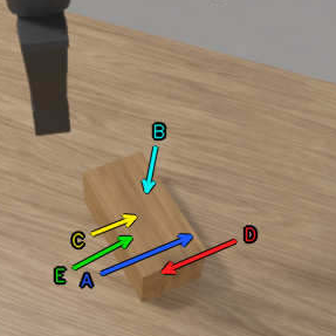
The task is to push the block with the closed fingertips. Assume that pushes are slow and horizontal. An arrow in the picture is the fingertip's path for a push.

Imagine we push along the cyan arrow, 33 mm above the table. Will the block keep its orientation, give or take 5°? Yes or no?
No
